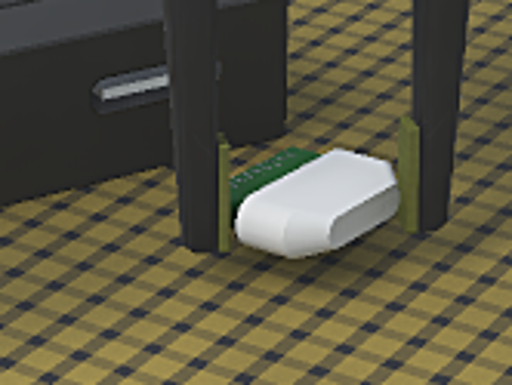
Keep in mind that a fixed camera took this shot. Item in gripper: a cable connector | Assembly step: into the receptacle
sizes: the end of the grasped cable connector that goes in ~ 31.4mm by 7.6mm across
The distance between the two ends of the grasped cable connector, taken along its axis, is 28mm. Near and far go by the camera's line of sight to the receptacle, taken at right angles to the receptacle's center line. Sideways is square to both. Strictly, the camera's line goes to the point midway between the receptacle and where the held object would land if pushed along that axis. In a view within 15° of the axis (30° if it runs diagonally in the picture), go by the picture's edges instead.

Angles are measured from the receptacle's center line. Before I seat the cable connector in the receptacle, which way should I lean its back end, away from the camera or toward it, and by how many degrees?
Toward the camera, by 13 degrees.
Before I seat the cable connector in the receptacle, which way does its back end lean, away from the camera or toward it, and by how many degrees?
Away from the camera, by 13 degrees.
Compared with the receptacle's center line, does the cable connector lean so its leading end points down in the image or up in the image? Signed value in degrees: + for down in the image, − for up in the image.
+15
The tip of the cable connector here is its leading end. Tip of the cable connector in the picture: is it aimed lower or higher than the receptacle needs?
lower
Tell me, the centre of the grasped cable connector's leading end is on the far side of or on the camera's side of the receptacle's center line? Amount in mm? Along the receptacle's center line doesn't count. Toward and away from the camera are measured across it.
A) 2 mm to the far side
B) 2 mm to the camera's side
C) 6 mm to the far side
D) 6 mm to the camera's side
C
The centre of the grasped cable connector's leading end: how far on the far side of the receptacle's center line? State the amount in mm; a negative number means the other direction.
+6
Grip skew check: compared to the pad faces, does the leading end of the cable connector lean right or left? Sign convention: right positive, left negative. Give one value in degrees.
-39
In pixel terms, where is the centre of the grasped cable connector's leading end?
[251, 183]
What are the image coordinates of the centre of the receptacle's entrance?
[156, 84]
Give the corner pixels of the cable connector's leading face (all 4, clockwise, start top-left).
[202, 192], [297, 141], [298, 175], [204, 227]
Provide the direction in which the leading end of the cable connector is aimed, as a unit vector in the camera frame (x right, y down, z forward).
[-0.74, -0.17, 0.65]
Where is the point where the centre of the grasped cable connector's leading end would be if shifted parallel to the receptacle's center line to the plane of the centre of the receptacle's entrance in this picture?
[158, 118]
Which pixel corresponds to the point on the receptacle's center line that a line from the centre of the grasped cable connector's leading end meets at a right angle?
[251, 147]
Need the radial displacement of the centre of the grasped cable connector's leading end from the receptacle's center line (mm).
8 mm
